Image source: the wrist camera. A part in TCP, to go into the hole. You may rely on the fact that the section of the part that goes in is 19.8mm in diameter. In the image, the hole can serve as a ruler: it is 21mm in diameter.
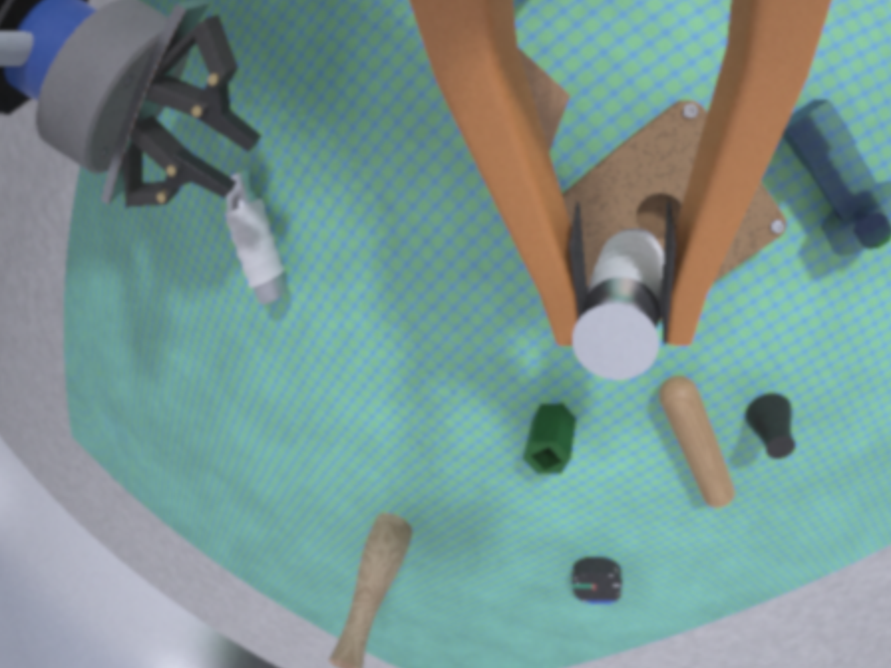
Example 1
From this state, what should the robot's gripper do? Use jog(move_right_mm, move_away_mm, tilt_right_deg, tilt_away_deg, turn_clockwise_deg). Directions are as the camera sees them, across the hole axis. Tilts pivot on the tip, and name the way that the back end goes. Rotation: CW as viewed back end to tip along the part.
jog(12.3, -6.4, 4, 1, 0)
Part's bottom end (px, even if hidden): x=634, y=250
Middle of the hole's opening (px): x=660, y=216
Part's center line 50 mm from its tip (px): x=623, y=302
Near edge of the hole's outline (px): x=657, y=193
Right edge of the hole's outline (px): x=684, y=214
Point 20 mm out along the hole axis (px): x=663, y=228

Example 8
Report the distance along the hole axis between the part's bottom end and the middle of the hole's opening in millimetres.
Can't tell exactly from nearly end-on: roughly 7 to 28 mm. A look from the side would settle it.
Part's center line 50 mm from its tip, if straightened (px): x=636, y=303
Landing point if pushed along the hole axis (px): x=634, y=233
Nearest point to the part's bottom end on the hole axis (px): x=664, y=231
